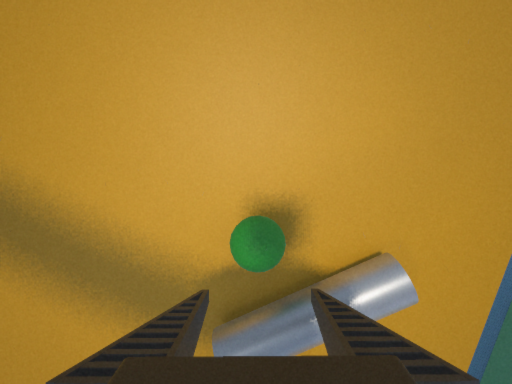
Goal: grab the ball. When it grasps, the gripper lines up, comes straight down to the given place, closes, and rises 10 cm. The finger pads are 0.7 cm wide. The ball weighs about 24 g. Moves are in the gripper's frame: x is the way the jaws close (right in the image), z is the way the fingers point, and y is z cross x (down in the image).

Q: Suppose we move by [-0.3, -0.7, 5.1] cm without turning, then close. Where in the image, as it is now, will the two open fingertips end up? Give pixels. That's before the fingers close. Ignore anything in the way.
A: [217, 251] and [293, 251]

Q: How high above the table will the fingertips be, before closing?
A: 3.6 cm

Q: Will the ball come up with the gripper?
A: No.
